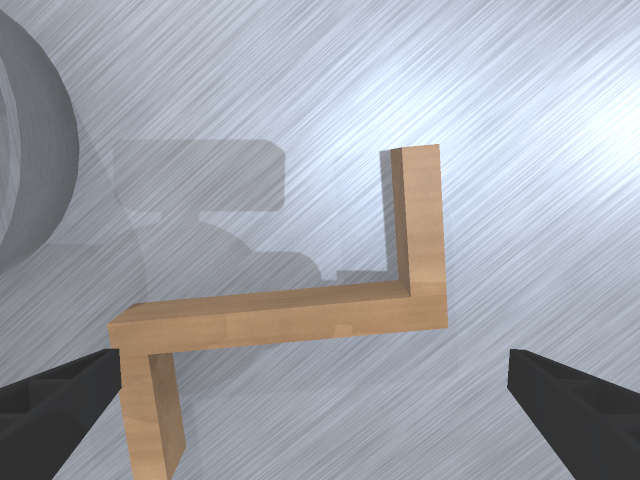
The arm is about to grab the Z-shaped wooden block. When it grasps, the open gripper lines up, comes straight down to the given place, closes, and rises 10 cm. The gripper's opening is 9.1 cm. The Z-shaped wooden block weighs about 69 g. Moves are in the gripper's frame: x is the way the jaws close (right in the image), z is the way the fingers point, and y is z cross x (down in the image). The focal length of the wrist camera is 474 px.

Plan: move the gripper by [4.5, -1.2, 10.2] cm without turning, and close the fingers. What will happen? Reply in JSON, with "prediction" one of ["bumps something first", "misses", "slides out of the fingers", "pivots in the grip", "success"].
{"prediction": "success"}

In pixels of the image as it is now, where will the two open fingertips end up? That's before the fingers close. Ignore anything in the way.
[315, 244] and [520, 244]

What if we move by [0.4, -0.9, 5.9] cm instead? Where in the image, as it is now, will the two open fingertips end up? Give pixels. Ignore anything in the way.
[197, 272] and [453, 273]

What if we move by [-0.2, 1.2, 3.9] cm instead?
[165, 350] and [450, 351]

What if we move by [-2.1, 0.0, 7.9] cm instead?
[148, 283] and [377, 284]

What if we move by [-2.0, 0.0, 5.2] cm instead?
[122, 303] and [388, 303]

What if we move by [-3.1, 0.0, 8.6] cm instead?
[130, 279] and [350, 279]

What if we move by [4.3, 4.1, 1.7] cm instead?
[304, 478] and [624, 478]

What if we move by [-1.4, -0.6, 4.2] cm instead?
[130, 292] and [414, 293]
